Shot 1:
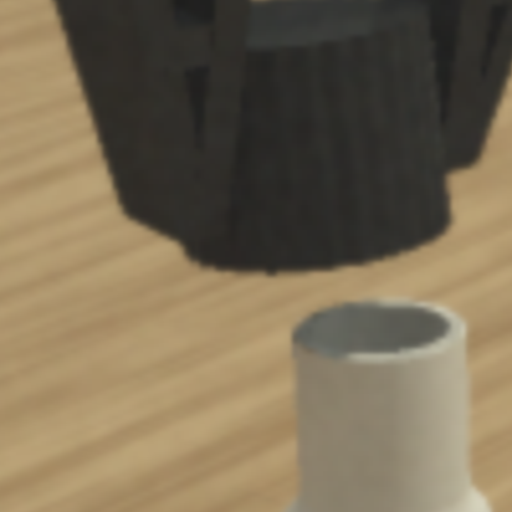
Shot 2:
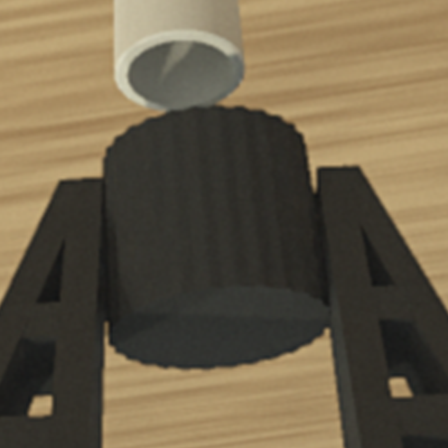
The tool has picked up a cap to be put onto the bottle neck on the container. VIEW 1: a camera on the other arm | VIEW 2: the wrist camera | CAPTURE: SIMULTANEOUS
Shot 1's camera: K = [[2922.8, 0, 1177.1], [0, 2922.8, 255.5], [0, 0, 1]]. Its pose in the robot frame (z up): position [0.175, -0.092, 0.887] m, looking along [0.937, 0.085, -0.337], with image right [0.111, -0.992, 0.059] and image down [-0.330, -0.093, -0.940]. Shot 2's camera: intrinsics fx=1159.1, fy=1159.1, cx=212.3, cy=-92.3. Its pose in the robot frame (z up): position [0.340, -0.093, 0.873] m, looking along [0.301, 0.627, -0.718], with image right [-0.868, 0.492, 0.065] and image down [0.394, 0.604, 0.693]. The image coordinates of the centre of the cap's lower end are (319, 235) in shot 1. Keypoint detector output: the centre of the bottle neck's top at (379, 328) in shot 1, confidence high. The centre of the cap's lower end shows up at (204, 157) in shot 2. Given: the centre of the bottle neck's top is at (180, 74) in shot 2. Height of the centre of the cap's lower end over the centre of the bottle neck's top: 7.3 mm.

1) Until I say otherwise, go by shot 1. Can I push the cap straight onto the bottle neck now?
Not yet. Tilt the cap's tail end 5° right and 4° to the near side, pivoting on its leading end. Move the cap 4.3 mm right and 2.2 mm to the near side. Then guide it straight on.
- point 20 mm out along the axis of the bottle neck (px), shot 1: (371, 88)
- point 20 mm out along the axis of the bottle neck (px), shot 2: (190, 250)
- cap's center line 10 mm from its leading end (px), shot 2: (213, 251)
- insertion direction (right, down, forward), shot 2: [-0.07, -0.69, 0.72]
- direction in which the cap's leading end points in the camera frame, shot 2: [-0.09, -0.76, 0.64]
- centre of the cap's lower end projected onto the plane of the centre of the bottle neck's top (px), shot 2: (200, 99)
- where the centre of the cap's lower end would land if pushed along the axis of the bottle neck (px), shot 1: (323, 320)
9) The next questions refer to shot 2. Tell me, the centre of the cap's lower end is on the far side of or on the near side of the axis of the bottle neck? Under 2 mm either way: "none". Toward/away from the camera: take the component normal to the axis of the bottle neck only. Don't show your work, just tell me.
far side
